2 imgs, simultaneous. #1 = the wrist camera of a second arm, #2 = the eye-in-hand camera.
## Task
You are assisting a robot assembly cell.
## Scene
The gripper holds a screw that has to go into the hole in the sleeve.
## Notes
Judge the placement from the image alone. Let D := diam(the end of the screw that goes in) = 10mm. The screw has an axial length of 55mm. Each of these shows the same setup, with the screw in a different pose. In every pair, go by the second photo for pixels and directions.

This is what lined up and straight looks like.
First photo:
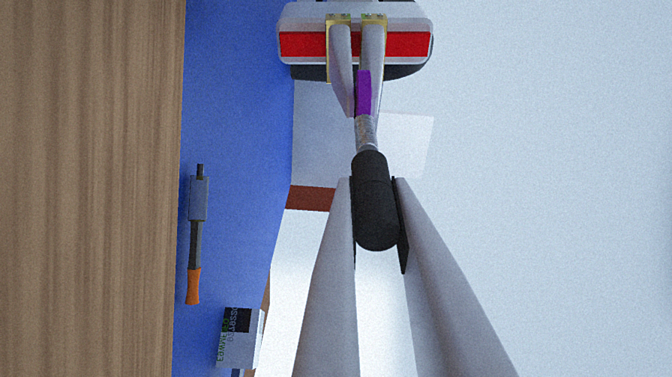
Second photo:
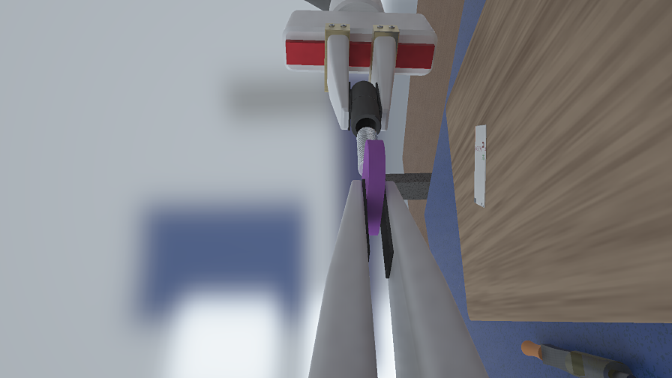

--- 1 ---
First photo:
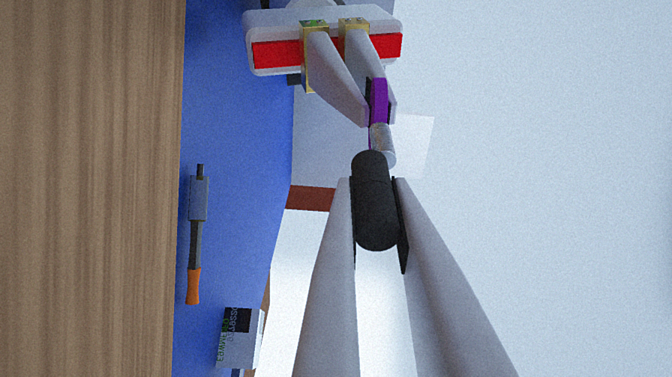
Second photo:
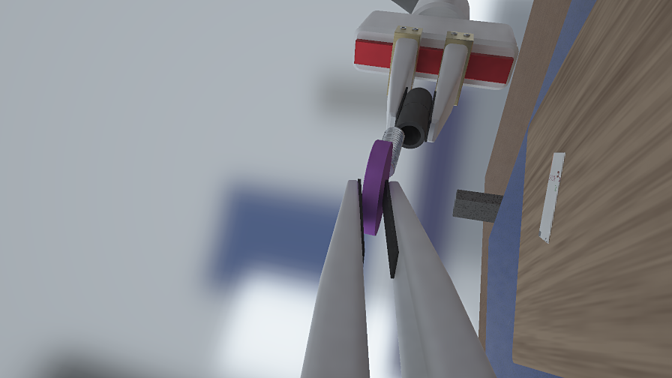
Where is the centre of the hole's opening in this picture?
(409, 135)
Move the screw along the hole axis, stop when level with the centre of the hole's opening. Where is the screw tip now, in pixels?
(395, 133)
